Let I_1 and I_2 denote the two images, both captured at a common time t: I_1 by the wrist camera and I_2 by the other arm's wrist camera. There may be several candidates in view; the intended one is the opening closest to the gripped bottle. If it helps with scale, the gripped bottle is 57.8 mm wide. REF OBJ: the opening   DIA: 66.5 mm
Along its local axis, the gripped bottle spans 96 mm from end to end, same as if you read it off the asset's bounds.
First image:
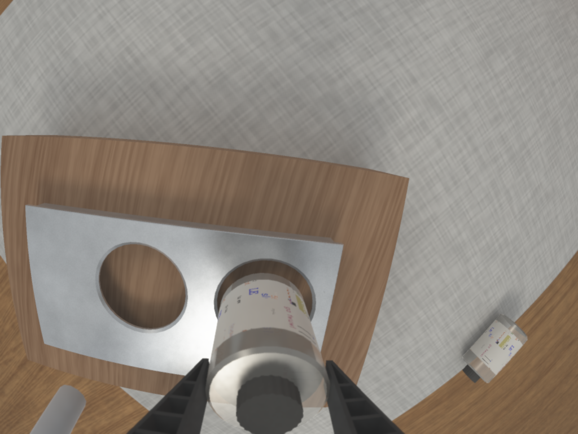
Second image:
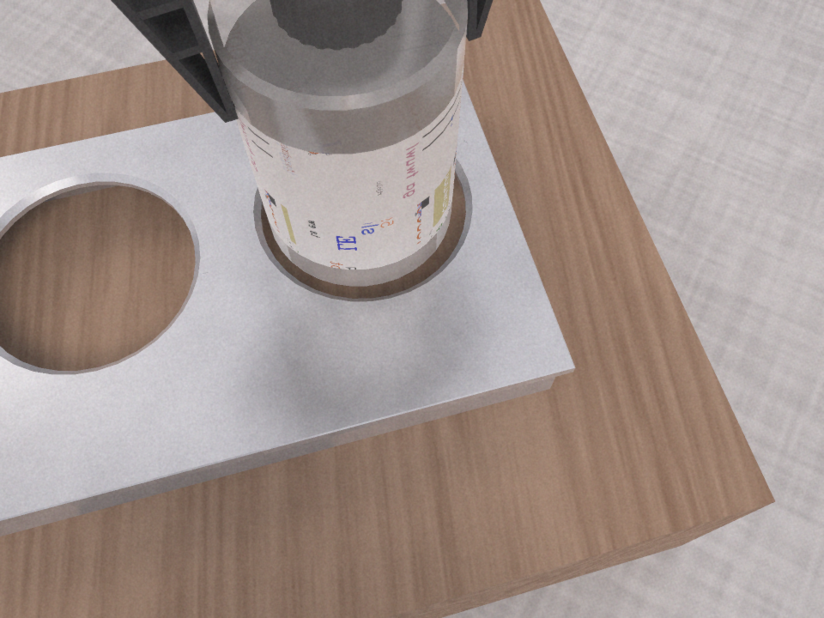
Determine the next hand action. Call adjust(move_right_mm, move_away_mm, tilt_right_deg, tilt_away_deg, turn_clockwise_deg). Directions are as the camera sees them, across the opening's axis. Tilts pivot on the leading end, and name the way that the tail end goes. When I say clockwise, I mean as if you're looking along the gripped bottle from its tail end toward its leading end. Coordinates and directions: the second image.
adjust(1.0, 2.8, 0, 0, 0)
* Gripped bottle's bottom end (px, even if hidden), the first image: (262, 310)
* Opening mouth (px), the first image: (265, 306)
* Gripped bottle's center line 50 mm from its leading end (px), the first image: (265, 354)
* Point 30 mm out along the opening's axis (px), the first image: (266, 330)
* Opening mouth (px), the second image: (363, 203)
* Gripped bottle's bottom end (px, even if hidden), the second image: (360, 208)
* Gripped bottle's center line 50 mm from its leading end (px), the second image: (348, 104)
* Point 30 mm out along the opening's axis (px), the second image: (357, 145)
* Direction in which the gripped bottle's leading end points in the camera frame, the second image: [-0.01, 0.42, 0.91]
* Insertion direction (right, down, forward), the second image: [-0.01, 0.42, 0.91]
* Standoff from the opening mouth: 1.4 mm
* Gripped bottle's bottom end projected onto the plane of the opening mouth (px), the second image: (360, 210)
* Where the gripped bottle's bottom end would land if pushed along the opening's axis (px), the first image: (262, 309)
